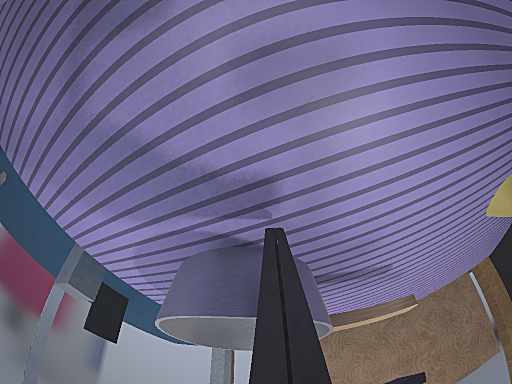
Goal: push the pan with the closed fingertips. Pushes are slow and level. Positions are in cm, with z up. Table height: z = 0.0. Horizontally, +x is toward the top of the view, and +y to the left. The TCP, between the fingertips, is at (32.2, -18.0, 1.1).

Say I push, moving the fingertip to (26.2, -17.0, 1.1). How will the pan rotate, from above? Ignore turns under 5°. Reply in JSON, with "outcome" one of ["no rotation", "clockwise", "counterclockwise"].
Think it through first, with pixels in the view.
The push goes from (273, 230) to (257, 274).
In the view, it goes mostly down.
The center of mass is at (250, 304). Projected to the push's height, it's at (250, 294).
The push's line passes through the center of mass.
Pushing down, through the center of mass, slides it with almost no turn.
Answer: {"outcome": "no rotation"}

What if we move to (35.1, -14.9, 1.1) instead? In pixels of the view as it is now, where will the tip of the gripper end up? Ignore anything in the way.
(221, 195)

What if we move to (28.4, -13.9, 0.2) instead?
(219, 251)

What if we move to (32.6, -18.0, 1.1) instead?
(273, 226)
